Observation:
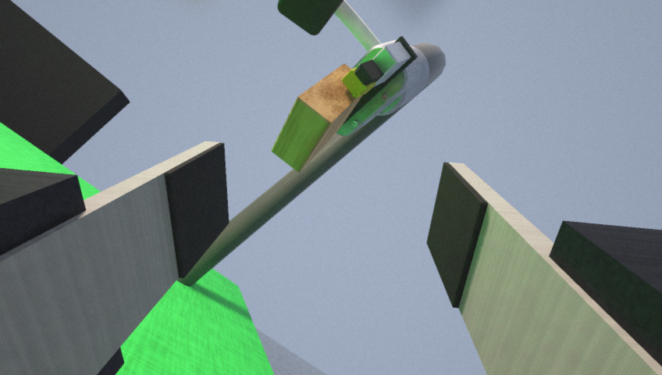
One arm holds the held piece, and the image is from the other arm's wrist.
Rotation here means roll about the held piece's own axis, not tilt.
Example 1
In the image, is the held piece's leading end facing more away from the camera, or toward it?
toward
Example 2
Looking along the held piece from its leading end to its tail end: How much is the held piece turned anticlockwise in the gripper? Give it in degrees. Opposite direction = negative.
11
